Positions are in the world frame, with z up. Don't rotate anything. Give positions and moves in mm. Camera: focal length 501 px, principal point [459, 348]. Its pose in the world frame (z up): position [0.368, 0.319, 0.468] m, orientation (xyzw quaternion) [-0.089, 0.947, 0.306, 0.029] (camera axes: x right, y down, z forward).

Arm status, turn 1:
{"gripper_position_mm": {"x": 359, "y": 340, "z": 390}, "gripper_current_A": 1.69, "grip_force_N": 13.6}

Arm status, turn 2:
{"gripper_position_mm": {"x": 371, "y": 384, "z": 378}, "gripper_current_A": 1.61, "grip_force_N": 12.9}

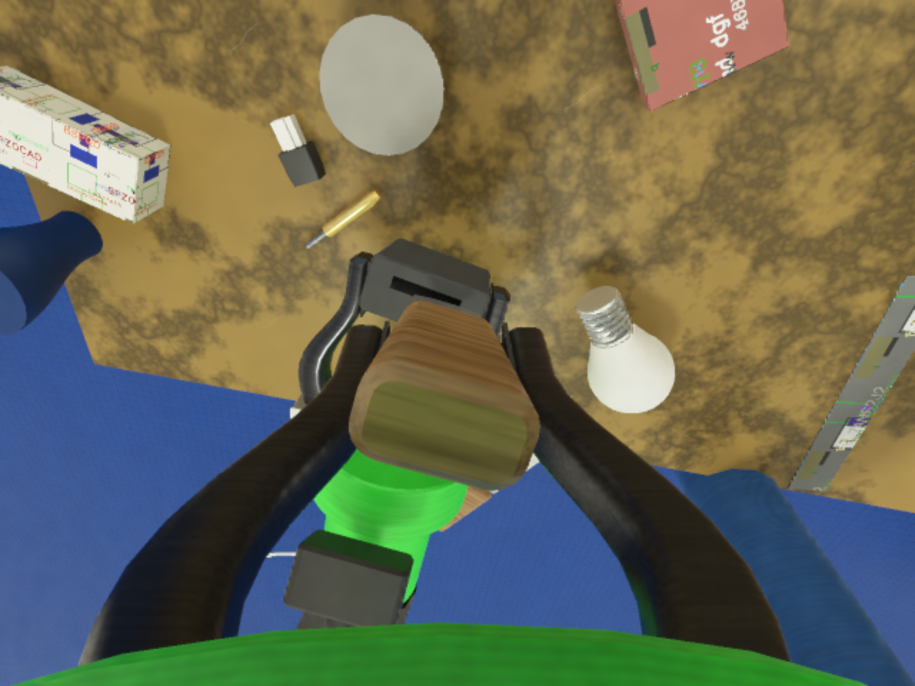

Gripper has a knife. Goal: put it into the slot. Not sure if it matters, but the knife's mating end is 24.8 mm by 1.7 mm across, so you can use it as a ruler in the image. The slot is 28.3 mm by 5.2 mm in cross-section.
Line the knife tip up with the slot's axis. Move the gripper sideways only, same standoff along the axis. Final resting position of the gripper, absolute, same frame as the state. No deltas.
{"x": 380, "y": 383, "z": 378}
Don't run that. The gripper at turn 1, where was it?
{"x": 359, "y": 340, "z": 390}
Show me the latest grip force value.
12.9 N
